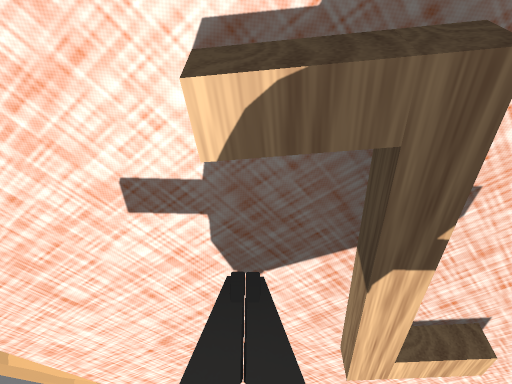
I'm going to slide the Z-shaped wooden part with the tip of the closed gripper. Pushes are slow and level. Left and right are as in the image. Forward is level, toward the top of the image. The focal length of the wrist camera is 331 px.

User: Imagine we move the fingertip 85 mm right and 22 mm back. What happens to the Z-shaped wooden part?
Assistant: It slides, and turns counterclockwise by about 20° (seen from above).
